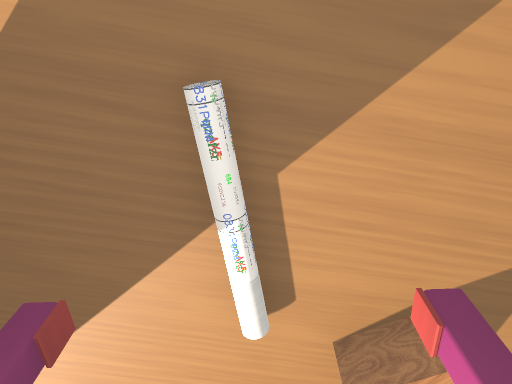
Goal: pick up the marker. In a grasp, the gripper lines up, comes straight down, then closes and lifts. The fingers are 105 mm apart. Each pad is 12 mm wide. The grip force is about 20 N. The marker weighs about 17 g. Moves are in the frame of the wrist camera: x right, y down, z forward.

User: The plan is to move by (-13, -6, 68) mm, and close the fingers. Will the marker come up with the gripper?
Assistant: No

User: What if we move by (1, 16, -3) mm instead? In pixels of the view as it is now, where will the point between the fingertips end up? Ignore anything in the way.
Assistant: (243, 364)

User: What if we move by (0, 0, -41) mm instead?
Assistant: (228, 382)

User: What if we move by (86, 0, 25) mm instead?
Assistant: (468, 286)

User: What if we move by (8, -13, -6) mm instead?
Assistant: (265, 269)

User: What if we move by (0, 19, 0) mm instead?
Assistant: (239, 371)

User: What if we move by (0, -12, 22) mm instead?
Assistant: (242, 255)

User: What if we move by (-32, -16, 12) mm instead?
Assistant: (147, 248)
